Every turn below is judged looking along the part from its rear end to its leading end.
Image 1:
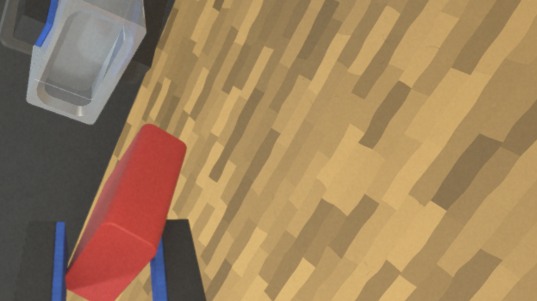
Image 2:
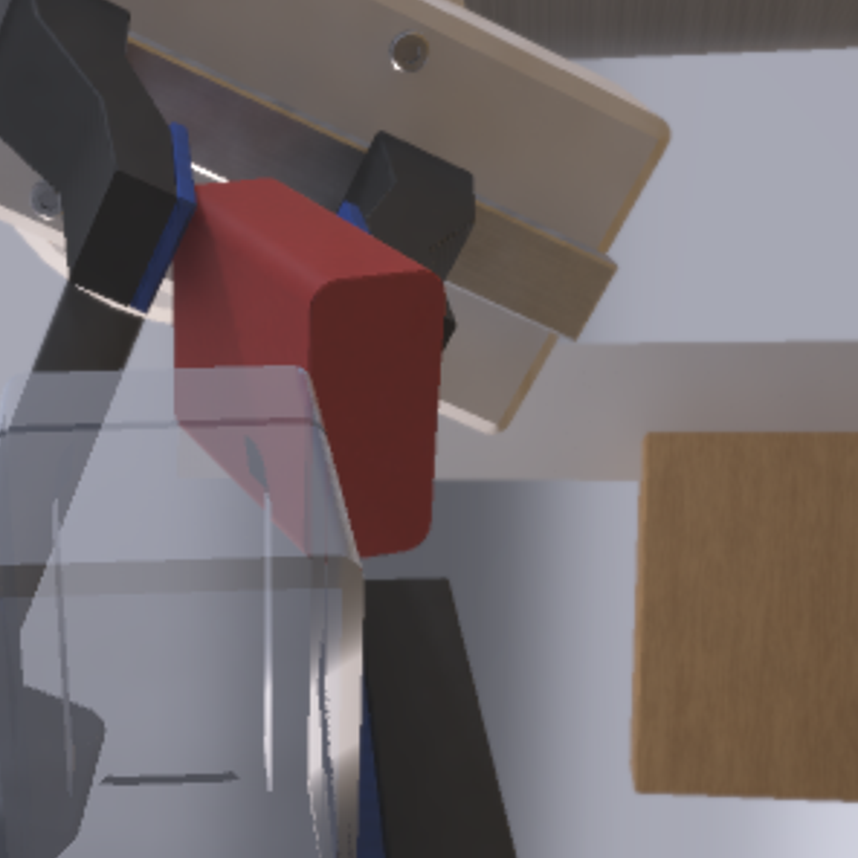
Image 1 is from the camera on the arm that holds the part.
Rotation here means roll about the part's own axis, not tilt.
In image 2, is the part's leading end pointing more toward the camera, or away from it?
toward

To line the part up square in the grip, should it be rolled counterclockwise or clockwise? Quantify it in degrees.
26° counterclockwise
